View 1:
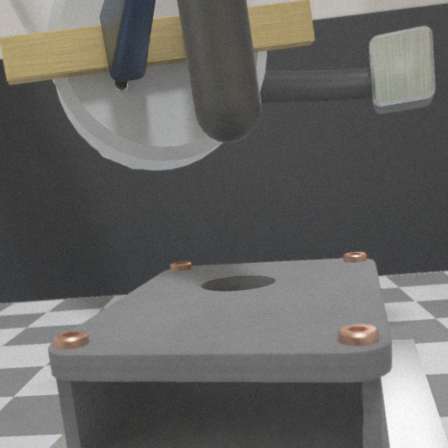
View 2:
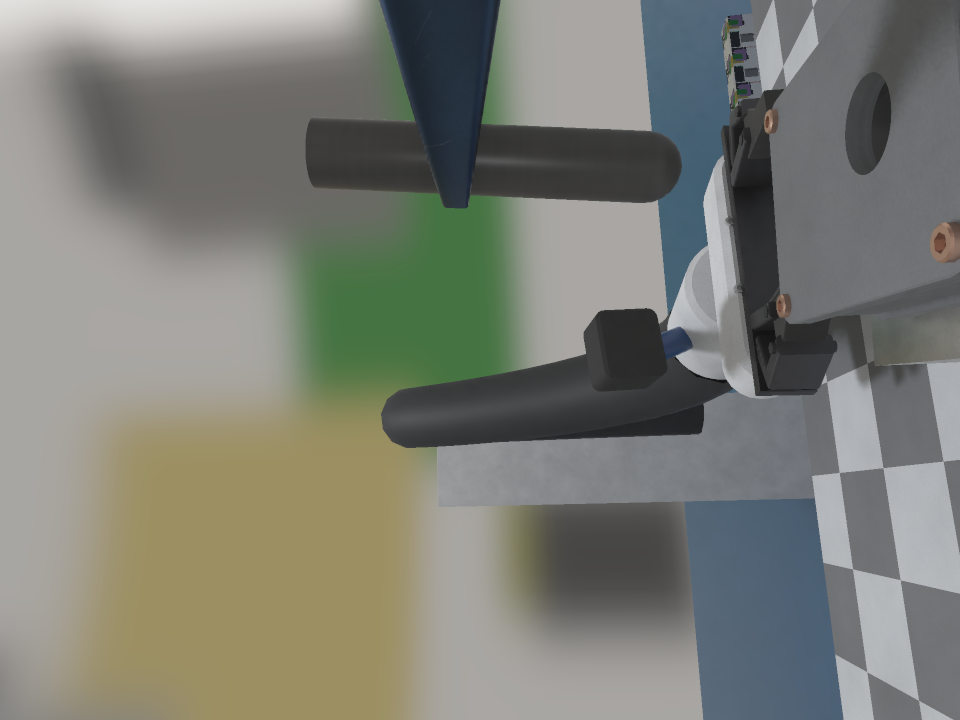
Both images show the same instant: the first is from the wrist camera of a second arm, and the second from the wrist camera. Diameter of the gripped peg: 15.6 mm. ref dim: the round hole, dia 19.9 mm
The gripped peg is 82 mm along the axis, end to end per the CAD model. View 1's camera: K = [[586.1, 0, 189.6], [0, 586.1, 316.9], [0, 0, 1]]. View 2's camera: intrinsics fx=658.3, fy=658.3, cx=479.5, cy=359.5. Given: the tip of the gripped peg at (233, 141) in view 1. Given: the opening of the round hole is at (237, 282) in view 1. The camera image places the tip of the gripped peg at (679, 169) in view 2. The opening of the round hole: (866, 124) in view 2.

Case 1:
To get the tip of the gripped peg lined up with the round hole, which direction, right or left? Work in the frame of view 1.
Left
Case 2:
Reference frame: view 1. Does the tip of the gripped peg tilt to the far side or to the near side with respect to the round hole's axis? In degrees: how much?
Near side, 6°
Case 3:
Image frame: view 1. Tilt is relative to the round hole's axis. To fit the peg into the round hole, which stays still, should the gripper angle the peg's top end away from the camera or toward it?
Angle the top end 6 degrees toward the camera.
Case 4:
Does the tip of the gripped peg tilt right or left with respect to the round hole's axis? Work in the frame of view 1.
Right
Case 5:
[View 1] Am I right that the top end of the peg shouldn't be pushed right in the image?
No
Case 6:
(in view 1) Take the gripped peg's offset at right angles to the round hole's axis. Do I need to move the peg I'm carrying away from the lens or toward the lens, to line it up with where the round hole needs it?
I need to move it away from the lens.
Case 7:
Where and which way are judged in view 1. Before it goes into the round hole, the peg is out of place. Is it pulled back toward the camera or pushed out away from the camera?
Pulled back
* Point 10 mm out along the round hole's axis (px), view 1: (234, 245)
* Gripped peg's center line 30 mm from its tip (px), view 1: (212, 7)
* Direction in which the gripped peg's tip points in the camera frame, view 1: [0.17, 0.98, 0.14]
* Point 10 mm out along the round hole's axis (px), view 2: (815, 129)
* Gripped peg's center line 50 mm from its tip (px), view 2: (457, 159)
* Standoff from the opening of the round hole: 35.8 mm
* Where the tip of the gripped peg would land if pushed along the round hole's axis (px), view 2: (848, 155)
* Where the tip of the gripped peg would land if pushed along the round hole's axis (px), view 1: (244, 289)
